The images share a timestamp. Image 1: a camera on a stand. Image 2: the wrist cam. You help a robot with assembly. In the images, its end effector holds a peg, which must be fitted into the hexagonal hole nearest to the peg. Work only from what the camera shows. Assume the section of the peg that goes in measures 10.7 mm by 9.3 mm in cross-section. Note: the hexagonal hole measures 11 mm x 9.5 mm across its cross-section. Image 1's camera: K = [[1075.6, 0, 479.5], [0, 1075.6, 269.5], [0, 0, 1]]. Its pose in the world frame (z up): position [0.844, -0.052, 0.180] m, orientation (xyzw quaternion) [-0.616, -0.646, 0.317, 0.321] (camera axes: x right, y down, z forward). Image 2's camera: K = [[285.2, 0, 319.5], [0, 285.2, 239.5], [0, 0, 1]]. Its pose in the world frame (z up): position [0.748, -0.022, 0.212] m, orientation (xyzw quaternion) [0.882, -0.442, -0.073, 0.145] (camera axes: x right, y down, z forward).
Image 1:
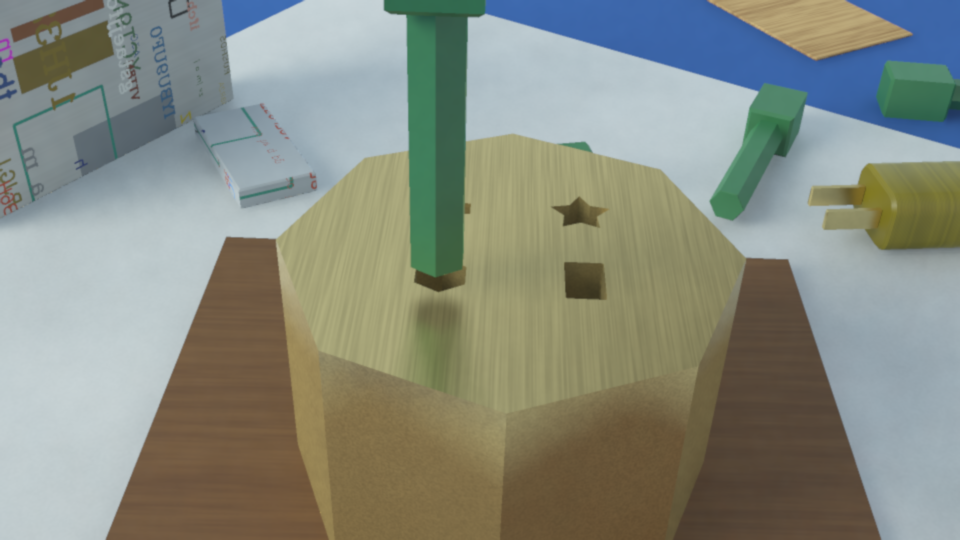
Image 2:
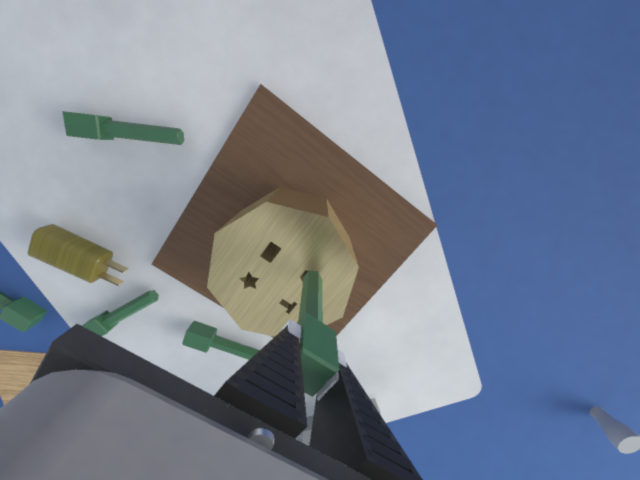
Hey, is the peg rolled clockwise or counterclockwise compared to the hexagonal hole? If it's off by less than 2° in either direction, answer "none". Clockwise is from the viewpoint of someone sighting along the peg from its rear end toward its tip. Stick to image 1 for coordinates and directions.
none
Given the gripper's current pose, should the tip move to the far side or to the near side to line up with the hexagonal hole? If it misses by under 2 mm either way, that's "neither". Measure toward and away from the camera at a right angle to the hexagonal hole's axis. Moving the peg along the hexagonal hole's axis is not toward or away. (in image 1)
far side
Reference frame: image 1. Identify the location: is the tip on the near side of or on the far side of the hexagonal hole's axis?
near side
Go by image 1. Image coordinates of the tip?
(437, 260)
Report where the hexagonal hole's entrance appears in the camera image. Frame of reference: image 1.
(440, 274)
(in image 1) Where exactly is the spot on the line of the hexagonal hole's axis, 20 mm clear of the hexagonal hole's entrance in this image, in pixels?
(440, 183)
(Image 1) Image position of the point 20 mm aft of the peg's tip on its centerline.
(437, 165)
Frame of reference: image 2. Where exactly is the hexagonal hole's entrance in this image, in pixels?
(308, 277)
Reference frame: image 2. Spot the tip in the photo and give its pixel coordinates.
(312, 278)
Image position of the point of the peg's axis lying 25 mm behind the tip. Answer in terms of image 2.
(311, 301)
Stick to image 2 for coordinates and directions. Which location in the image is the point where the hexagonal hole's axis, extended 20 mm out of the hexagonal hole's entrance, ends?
(307, 295)
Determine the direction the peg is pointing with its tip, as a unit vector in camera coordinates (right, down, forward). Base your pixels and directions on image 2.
[0.00, -0.32, 0.95]
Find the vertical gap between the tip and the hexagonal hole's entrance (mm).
6.0
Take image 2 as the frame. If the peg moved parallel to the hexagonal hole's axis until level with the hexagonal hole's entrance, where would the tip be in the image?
(313, 273)
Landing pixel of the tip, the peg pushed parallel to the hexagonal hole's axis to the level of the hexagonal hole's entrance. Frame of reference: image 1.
(437, 286)
